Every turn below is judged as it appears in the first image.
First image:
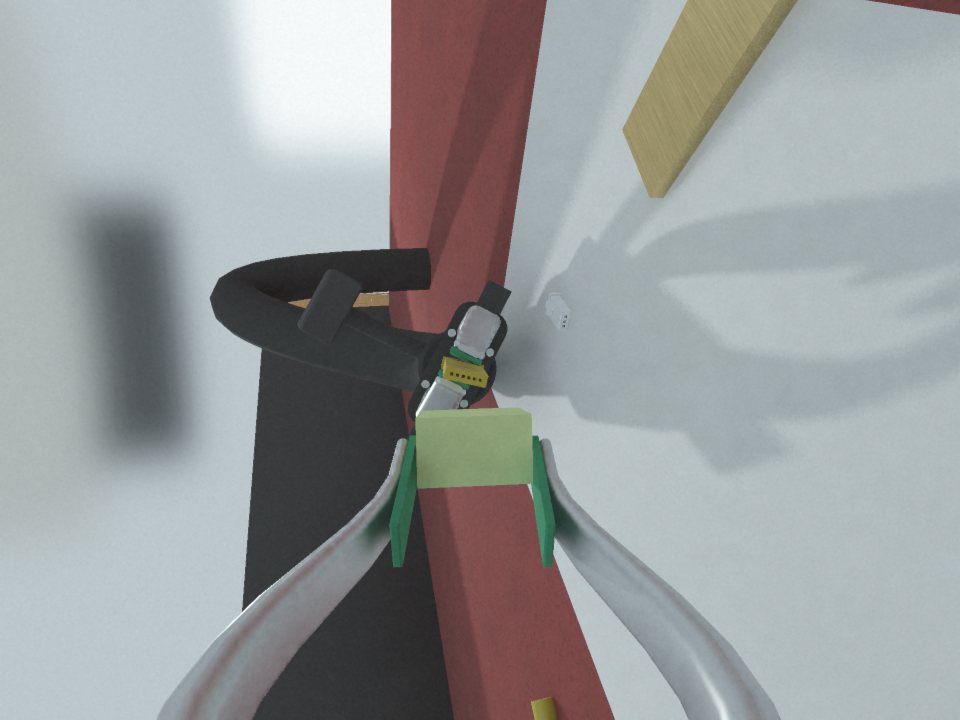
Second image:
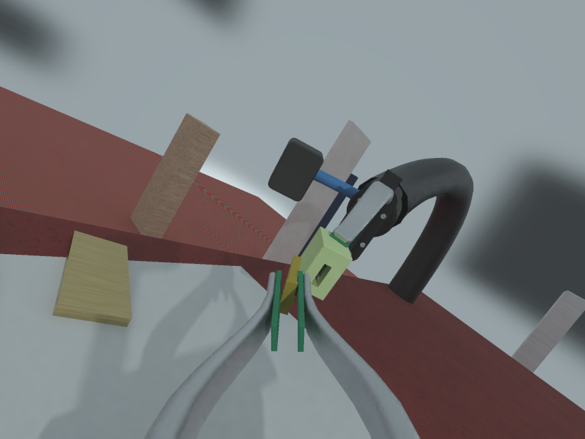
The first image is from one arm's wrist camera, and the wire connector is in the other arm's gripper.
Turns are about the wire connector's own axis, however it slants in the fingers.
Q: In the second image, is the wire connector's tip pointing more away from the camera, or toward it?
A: Away
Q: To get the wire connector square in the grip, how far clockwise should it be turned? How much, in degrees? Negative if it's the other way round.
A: 15
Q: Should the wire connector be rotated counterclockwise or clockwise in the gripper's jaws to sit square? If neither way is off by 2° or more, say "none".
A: Clockwise
